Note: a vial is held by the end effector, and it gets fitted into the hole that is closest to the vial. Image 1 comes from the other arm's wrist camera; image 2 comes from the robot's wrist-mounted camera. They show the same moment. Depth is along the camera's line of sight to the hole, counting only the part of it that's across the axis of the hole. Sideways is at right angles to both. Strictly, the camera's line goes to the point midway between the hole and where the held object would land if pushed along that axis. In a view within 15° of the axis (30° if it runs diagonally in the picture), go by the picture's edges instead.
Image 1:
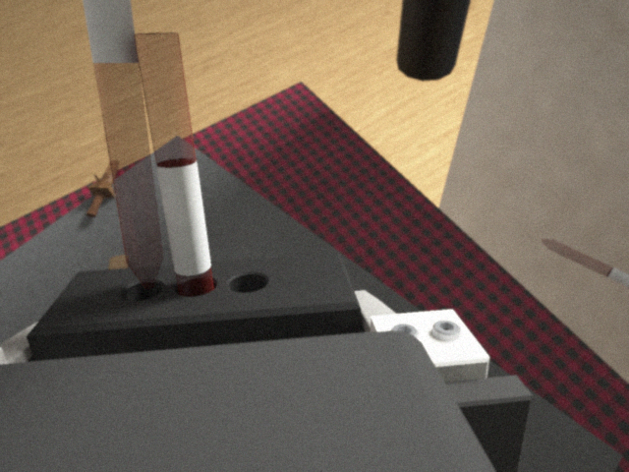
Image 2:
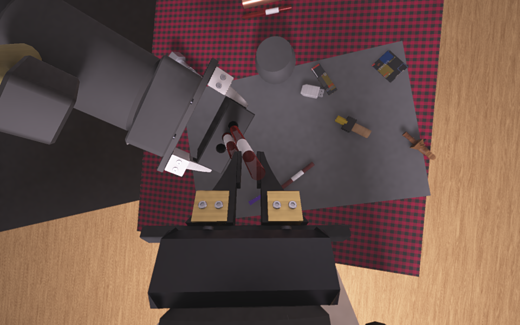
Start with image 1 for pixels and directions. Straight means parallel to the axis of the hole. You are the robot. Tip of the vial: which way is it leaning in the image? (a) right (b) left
b
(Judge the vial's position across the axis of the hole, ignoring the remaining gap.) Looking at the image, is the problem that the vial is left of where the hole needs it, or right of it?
It's right of it.
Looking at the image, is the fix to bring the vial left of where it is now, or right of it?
The fix is to bring it left.
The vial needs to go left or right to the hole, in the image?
Left
